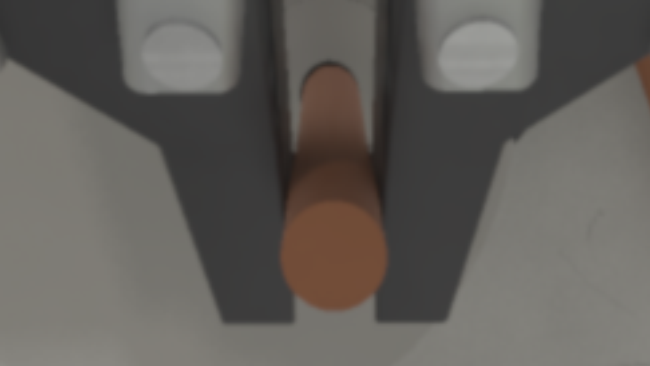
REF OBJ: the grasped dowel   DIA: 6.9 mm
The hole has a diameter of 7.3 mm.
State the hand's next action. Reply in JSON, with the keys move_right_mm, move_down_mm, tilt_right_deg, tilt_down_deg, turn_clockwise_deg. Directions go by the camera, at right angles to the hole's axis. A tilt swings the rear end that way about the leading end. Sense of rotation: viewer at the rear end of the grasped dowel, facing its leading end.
{"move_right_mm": -0.2, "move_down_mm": 0.0, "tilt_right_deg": 0, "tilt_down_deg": 0, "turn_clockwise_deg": 0}
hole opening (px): (329, 95)
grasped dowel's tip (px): (331, 99)
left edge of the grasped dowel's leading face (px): (302, 99)
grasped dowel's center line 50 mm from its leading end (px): (332, 188)
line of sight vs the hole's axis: 7.1 degrees
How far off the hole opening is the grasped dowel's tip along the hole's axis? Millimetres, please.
Can't tell exactly when looking along the axis: about 0 to 14 mm. A look from the side would settle it.
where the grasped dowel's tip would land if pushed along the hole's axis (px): (331, 95)
